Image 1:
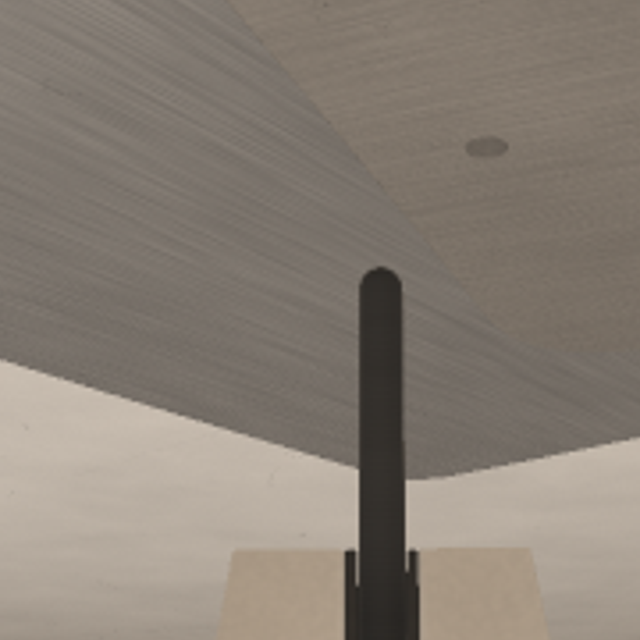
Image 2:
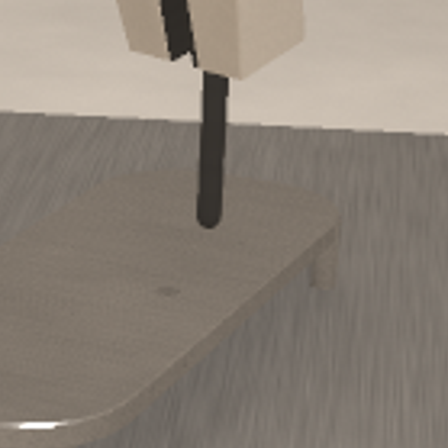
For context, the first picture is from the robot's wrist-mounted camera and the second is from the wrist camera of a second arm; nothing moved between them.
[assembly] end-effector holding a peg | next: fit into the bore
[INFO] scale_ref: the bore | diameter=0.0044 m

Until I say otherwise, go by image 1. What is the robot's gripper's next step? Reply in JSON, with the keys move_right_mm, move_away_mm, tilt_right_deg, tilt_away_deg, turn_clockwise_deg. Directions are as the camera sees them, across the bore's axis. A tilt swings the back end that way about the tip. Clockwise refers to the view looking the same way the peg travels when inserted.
{"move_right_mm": 10.6, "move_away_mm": 2.6, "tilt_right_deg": 0, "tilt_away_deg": 0, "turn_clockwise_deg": 0}
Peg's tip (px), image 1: [380, 269]
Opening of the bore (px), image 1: [486, 148]
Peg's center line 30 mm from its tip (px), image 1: [382, 588]
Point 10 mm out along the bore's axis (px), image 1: [490, 236]
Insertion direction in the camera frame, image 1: [-0.01, -0.95, 0.32]
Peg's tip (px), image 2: [208, 228]
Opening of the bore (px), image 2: [166, 291]
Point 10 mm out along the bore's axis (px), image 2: [169, 234]
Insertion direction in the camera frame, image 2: [-0.01, 0.90, 0.44]
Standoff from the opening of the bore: 14.5 mm
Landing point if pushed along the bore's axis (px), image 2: [204, 311]
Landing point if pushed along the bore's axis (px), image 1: [380, 137]
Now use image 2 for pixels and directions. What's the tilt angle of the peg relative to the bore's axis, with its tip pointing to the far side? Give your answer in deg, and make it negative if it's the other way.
0.0
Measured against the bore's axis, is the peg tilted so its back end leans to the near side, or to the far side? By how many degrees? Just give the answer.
0.0°
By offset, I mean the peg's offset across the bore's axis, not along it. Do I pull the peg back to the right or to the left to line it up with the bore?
left
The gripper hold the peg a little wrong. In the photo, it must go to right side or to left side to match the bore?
Left side
